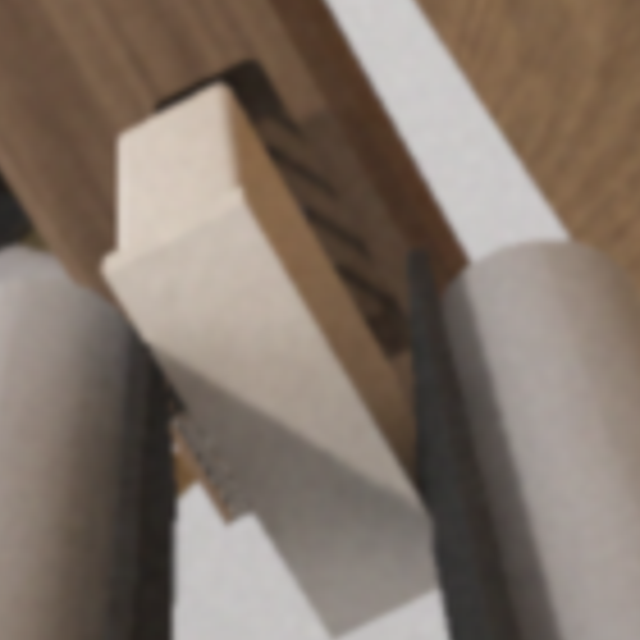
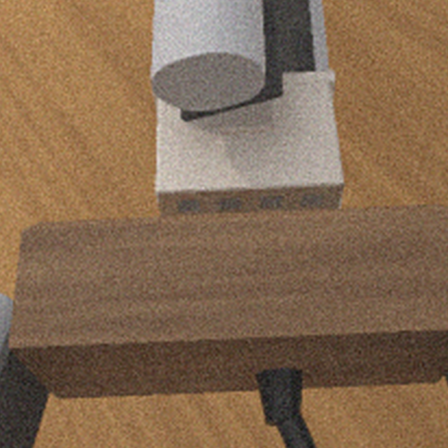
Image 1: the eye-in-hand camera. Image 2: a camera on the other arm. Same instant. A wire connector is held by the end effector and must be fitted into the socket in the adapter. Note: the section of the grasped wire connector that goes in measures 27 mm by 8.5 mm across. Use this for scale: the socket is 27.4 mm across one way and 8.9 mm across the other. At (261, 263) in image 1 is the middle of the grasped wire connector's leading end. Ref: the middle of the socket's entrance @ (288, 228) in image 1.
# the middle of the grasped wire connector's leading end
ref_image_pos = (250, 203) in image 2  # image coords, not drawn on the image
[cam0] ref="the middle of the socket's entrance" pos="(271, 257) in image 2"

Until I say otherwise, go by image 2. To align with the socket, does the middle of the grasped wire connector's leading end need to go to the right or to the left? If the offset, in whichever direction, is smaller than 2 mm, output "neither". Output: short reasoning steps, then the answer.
Leading end at (250, 203), socket at (271, 257)
Gap along the axis ≈ 8.0 mm
Pushed straight in, it lands at (253, 255)
Its miss has a component of 17.8 px to the left
Scale that way ≈ 7.1 px/mm
Offset = 17.8 / 7.1 = 2.5 mm
Answer: Right
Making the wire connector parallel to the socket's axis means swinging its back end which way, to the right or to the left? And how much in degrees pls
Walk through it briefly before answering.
Leading end at (250, 203)
10 mm back along its center line: (246, 145)
If it were straight, that would be at (246, 143)
The difference has a component of 0.1 px to the left
At about 6.53 px/mm, that's 0.1 / 6.53 = 0.0 mm
Its back end leans asin(0.0 / 10) = 0° that way
Answer: 0°
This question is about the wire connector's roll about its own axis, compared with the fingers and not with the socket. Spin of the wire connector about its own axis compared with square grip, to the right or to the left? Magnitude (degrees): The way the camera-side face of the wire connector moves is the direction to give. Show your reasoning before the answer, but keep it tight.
Across its leading end, its midline runs from (158, 207) to (342, 198)
Square in the fingers, that would run from (169, 224) to (337, 180)
So it's rolled about 24° to the right
Answer: Right, 24°
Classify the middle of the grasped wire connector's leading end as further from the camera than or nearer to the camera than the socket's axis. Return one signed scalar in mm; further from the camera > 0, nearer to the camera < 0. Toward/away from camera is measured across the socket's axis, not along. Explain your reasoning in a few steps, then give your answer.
Image 2: leading end at (250, 203), socket at (271, 257)
Image 1: leading end at (261, 263), socket at (288, 228)
Let g be the gap along the axis, d the offset away from image 2's camera, and s the offset to the right in image 2
s ≈ -2.5 mm
In image 2 it looks 7.9 mm out along the axis: 0.93 g - 0.36 d = 7.9
In image 1 it looks -2.1 mm across the axis (right is positive): 0.93 d + 0.38 s = -2.1
Solving: g = 8.0 mm, d = -1.2 mm
Answer: -1.2
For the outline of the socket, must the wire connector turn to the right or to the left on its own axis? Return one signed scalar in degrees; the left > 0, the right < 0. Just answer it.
0
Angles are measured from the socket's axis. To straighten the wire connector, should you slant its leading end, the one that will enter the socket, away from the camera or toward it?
away
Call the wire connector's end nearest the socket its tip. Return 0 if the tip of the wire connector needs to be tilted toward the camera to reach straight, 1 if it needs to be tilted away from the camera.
1
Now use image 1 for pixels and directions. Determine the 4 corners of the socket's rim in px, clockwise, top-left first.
(148, 106), (255, 53), (422, 344), (319, 392)
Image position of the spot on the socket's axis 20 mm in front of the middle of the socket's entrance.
(299, 384)
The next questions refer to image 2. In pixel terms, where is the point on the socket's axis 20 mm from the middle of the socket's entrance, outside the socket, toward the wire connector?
(262, 134)
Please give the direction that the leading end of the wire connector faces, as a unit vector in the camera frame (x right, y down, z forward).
[0.03, 0.79, -0.61]
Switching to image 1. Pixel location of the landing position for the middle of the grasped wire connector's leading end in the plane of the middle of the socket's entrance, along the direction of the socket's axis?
(259, 208)
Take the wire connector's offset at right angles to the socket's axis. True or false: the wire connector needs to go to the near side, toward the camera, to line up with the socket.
False
